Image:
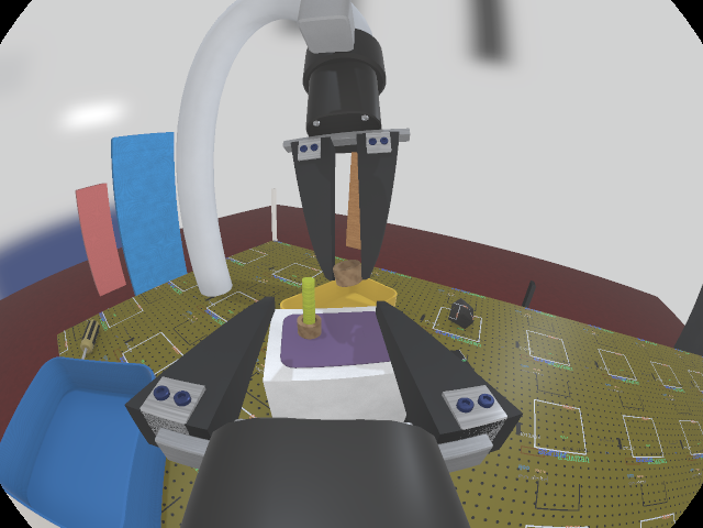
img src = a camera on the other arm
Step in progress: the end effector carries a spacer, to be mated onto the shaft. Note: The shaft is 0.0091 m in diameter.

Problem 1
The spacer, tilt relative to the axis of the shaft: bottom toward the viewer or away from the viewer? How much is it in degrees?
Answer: 4 deg toward
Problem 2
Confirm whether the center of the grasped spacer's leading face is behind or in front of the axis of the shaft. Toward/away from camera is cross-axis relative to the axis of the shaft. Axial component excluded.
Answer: In front
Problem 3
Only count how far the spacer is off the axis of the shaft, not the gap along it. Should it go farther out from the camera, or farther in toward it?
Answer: Farther out from the camera, 4.7 mm.
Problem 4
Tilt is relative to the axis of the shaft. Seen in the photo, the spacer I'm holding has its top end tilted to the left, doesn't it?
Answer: Yes
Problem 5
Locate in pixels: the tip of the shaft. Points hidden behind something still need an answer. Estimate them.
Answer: (308, 279)
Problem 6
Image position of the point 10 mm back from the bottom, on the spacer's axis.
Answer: (346, 267)
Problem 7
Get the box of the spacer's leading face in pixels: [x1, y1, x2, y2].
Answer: [336, 274, 363, 287]
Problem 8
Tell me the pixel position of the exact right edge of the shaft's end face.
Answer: (314, 280)
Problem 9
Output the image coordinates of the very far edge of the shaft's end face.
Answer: (308, 276)
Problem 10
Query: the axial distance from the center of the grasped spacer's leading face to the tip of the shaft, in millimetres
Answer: 2.5
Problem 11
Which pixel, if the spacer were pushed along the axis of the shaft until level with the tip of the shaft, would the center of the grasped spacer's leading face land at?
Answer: (349, 284)
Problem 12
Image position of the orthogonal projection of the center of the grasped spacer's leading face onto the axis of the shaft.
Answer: (308, 276)
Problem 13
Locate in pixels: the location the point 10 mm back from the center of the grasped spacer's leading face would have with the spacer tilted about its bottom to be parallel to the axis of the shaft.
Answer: (350, 267)
